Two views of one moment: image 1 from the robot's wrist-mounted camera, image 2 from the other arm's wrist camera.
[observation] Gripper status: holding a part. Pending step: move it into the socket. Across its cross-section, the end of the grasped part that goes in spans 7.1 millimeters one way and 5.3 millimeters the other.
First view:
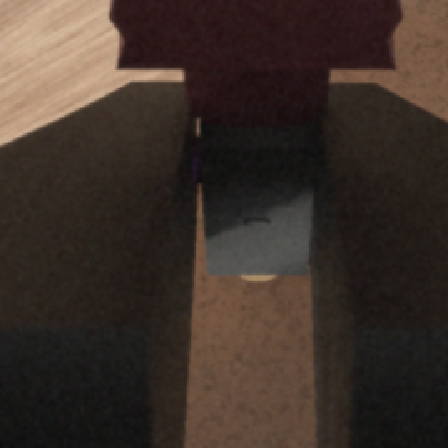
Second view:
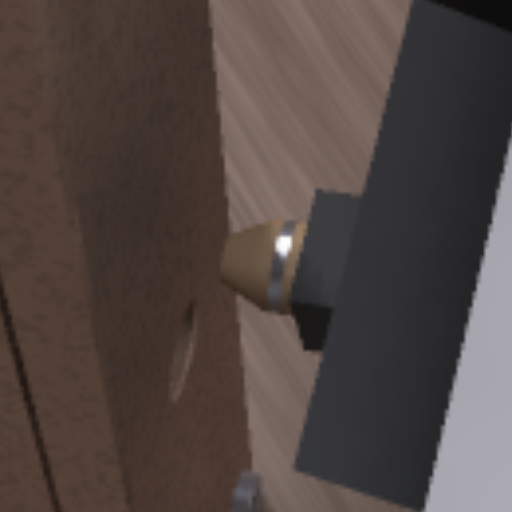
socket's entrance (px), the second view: (184, 350)
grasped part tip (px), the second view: (227, 258)
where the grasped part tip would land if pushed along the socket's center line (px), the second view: (197, 252)
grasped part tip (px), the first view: (257, 268)
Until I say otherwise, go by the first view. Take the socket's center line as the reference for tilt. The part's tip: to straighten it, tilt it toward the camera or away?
Toward, by 5°.
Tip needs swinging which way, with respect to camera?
Toward the camera.
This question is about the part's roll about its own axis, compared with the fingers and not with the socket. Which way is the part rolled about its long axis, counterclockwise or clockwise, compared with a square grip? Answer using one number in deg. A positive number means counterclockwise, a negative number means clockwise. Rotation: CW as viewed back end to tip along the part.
0
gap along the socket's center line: 2.3 mm
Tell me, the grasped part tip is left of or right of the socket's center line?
left
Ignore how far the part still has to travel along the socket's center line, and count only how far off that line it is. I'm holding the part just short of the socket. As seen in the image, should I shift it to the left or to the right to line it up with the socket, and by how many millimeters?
To the right, 5.5 mm
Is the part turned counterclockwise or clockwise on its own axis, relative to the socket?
counterclockwise
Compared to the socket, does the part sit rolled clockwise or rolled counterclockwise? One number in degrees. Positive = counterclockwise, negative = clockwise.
+6
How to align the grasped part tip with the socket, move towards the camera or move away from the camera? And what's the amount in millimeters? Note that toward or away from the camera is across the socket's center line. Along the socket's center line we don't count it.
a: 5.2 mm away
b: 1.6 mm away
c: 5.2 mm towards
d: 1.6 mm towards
a
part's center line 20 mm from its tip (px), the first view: (257, 153)
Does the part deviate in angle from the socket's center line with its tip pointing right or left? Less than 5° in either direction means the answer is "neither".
neither
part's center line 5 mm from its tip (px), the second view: (293, 268)
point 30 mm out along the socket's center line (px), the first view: (329, 31)
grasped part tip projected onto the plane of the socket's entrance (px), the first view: (257, 281)
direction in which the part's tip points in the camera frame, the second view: [-0.98, -0.16, 0.13]
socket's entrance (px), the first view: (314, 239)
